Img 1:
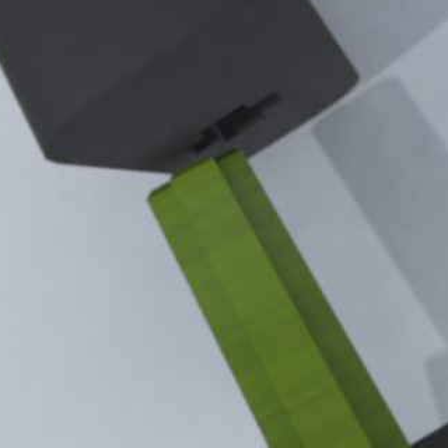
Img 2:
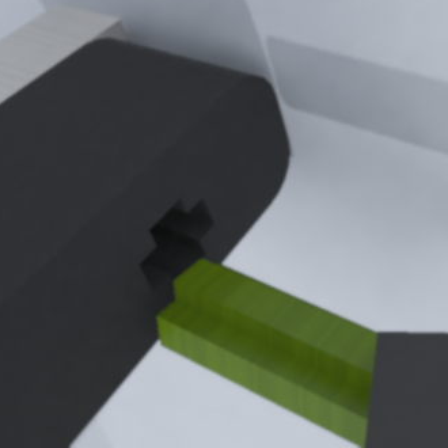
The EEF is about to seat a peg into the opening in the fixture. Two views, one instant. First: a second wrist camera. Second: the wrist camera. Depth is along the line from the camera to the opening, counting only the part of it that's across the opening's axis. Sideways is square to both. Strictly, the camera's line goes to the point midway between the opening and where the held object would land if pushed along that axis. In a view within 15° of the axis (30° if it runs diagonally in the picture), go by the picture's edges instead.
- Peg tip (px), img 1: (192, 172)
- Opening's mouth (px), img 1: (234, 124)
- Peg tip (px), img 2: (186, 300)
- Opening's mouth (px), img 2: (179, 243)
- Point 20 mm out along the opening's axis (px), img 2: (260, 275)
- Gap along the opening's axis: 0.0040 m
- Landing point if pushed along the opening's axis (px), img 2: (171, 293)
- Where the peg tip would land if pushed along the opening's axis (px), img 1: (179, 150)
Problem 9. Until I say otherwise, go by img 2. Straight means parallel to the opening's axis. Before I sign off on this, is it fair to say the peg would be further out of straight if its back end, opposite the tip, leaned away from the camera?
Yes
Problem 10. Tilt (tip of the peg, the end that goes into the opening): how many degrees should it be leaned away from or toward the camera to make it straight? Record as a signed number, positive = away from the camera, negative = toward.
1.6°
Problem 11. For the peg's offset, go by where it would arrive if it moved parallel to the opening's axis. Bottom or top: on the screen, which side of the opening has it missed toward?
bottom
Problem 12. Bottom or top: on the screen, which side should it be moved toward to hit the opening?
top
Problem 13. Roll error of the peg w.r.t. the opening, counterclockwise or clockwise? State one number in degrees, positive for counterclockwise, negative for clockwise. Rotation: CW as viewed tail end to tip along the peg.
-14.6
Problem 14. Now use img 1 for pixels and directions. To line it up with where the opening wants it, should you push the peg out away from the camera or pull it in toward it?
Push out
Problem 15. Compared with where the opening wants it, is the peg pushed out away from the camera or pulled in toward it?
Pulled in
